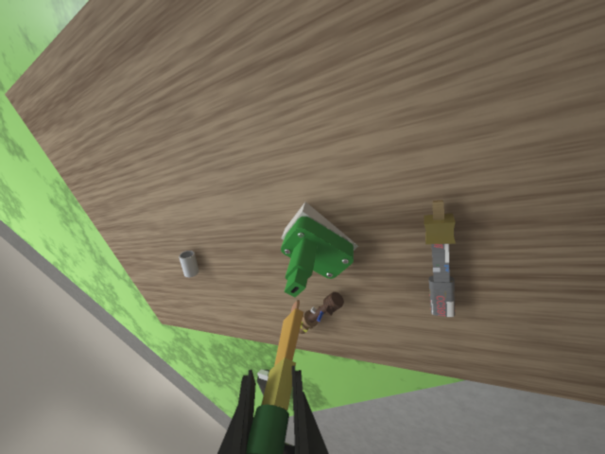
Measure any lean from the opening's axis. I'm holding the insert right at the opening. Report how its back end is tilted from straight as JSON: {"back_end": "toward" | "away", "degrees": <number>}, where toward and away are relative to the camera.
{"back_end": "toward", "degrees": 5.3}

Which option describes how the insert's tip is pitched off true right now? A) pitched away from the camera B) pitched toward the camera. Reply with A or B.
A

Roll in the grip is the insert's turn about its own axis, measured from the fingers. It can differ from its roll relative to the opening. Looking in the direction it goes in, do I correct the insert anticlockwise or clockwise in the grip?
anticlockwise

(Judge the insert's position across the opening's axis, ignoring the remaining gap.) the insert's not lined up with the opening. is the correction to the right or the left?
to the left

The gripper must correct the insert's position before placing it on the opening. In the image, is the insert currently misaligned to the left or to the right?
To the right

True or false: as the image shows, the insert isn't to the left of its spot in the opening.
True
